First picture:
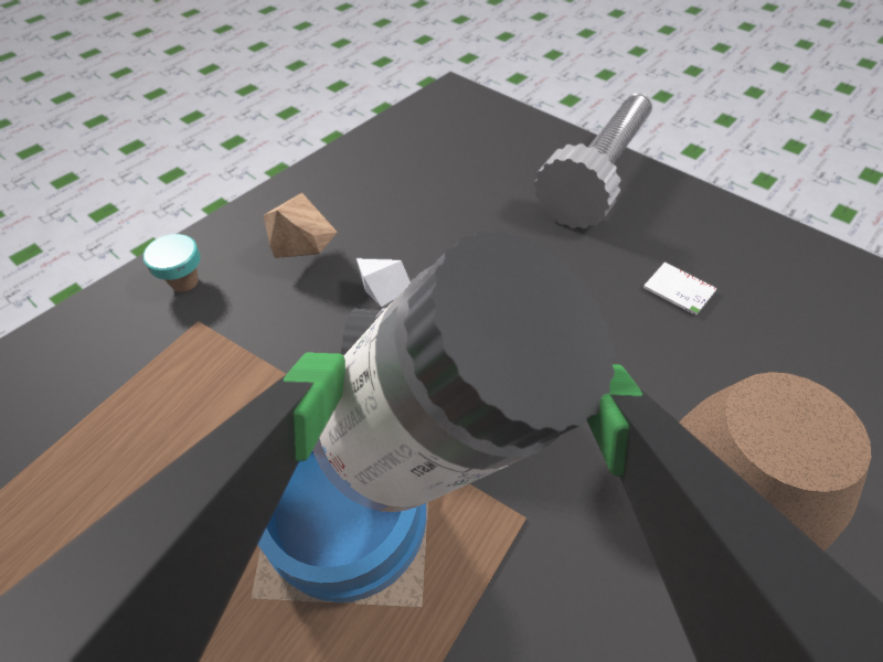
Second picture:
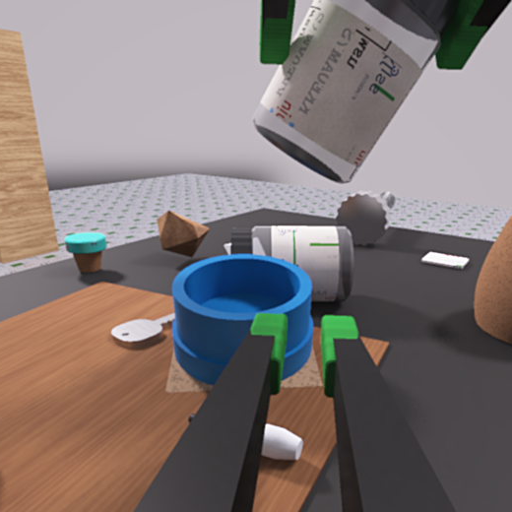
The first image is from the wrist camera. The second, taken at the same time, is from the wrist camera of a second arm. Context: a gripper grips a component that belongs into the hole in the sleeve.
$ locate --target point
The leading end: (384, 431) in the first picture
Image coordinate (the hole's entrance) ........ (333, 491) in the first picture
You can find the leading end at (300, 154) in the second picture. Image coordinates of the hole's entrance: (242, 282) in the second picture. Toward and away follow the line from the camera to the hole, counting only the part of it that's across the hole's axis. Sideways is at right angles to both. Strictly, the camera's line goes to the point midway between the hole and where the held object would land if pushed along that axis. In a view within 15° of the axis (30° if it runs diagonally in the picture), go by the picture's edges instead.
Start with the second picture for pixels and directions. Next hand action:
Tilt the component's rear end 29 degrees left, pivoting on its leading end. Move the component 2.41 cm left and 0.35 cm to the near side. Then push it straight in.
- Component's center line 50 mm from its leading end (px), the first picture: (472, 366)
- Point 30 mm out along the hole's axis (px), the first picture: (318, 465)
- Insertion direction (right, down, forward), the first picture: [0.02, 0.52, 0.86]
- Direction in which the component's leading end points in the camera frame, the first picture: [-0.47, 0.43, 0.77]
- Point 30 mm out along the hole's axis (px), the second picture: (241, 220)
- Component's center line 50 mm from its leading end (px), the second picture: (372, 32)
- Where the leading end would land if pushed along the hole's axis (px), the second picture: (294, 279)
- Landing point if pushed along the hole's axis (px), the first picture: (398, 489)
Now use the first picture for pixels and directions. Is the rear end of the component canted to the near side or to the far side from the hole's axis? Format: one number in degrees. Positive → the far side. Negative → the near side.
-15
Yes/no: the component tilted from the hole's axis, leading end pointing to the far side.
Yes
